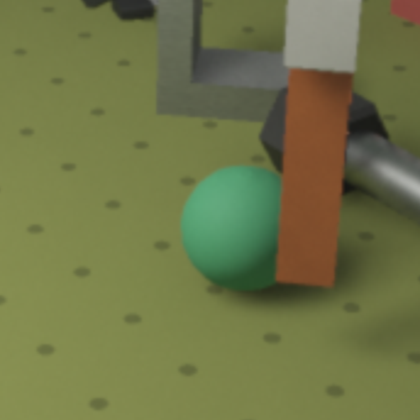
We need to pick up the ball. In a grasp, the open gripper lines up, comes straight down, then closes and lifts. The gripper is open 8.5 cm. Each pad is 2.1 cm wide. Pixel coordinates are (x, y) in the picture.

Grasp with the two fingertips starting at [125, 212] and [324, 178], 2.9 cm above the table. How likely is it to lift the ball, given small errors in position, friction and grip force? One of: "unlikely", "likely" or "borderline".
borderline
